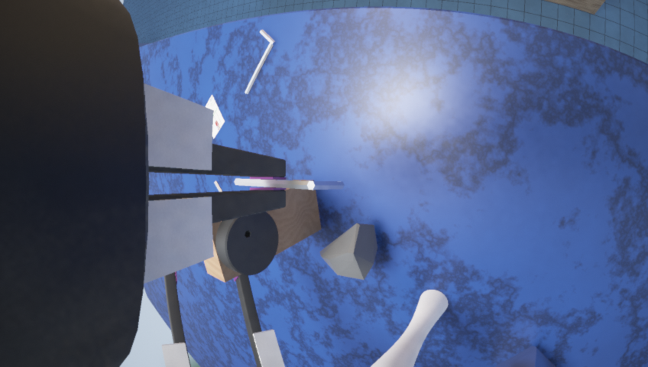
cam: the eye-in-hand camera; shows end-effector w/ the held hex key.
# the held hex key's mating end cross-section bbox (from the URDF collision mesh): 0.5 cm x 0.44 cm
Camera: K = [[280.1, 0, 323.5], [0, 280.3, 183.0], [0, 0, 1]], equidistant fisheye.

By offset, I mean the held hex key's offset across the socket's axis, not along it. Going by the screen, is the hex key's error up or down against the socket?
The error is up on the screen.
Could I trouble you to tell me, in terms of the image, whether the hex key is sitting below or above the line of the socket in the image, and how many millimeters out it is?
Above, 35.4 mm
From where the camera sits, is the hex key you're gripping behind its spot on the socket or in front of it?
In front
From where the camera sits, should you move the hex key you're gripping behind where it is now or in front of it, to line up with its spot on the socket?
Behind
